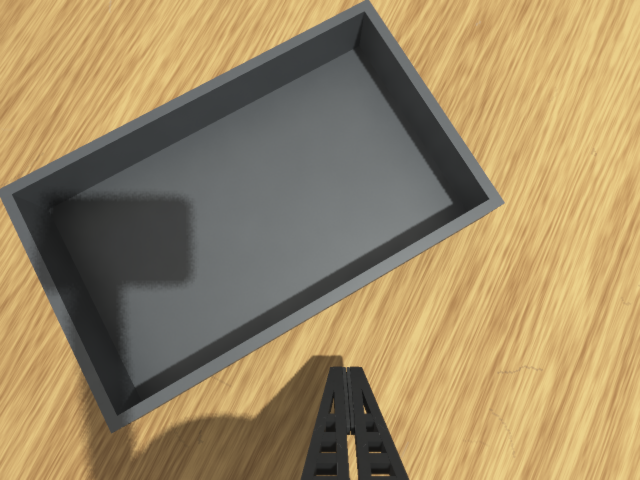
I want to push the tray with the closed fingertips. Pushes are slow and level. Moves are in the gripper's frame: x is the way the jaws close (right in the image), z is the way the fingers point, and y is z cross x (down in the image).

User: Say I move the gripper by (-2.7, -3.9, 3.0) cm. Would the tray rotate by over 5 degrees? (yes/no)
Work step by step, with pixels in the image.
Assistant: The push goes from (345, 371) to (270, 232).
In the image, it goes mostly up.
The center of mass is at (257, 208). Projected to the push's height, it's at (254, 202).
The push's line passes through the center of mass.
Pushing up, through the center of mass, slides it with almost no turn.
Answer: no

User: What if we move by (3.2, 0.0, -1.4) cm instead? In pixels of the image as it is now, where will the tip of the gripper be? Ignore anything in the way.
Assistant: (446, 402)
